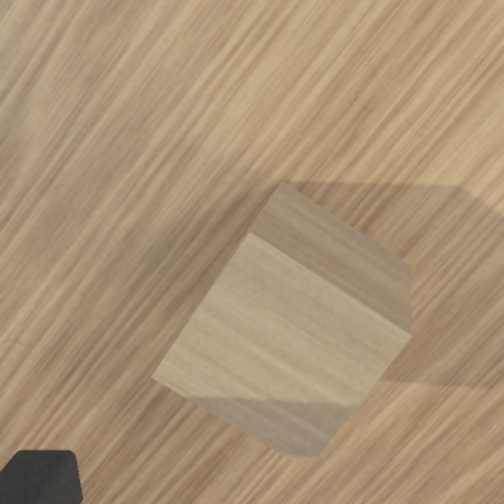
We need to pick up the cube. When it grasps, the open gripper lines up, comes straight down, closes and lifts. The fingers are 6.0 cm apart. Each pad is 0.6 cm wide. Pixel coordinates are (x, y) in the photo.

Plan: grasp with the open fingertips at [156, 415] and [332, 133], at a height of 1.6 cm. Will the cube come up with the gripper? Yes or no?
Yes
